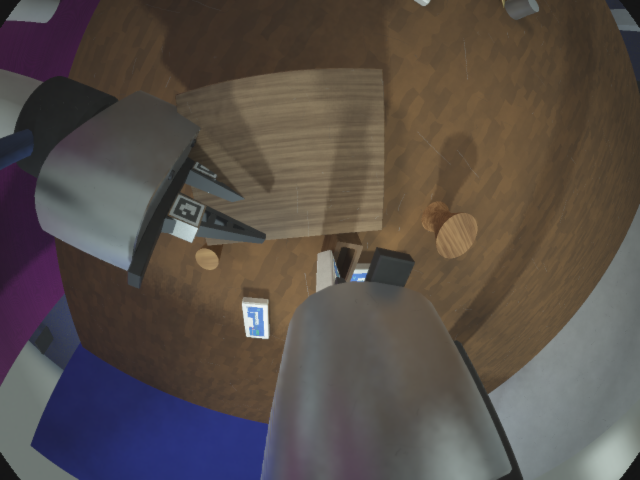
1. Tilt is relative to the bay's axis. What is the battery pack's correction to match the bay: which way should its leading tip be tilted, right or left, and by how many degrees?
Left, 3 degrees
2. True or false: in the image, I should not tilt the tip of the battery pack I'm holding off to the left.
False
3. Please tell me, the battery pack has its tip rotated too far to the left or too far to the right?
Too far to the right.
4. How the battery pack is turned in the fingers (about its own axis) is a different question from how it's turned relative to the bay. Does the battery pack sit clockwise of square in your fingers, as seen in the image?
No
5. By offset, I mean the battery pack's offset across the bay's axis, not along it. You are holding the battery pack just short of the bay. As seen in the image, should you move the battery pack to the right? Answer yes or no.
Yes
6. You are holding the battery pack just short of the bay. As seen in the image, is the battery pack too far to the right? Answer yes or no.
No
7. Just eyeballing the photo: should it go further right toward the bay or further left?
It should go further right.
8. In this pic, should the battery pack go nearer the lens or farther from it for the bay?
Farther
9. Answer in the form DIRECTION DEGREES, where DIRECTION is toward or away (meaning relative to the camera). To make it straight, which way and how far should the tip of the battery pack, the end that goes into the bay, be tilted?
toward 6
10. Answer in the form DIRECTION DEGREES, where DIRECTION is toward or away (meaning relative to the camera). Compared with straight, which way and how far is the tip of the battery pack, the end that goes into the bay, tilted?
away 6
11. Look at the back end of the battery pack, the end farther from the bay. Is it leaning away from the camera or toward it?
Toward it
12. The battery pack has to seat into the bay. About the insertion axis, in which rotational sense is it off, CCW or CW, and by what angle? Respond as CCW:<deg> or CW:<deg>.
CCW:30
